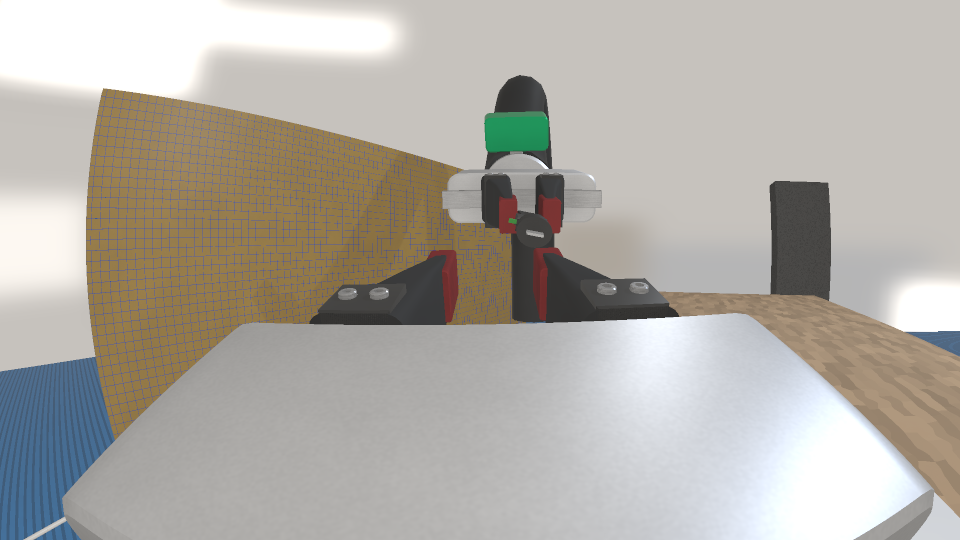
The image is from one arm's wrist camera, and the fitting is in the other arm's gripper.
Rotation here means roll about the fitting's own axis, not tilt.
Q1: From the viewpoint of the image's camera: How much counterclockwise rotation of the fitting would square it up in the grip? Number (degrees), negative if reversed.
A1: 11
